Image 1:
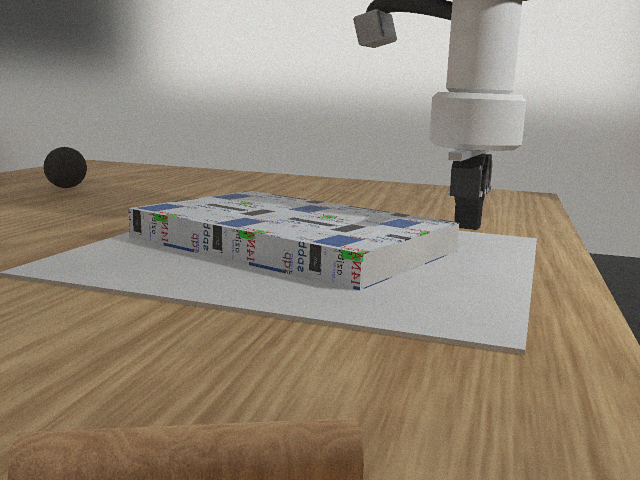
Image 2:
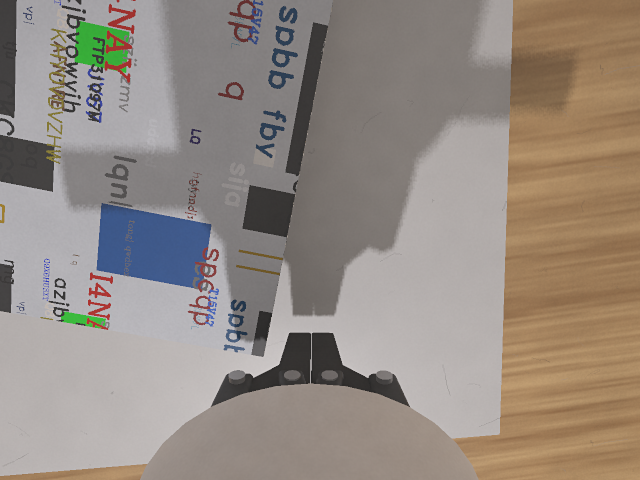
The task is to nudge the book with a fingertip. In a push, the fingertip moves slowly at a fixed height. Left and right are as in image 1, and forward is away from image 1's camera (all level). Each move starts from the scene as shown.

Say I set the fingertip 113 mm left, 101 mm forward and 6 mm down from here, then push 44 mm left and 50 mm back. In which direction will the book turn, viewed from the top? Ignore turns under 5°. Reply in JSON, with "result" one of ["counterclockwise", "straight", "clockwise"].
{"result": "counterclockwise"}

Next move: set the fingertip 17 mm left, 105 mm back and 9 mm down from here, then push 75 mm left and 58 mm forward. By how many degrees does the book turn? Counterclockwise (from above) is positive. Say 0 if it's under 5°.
0

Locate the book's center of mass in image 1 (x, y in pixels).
[293, 229]
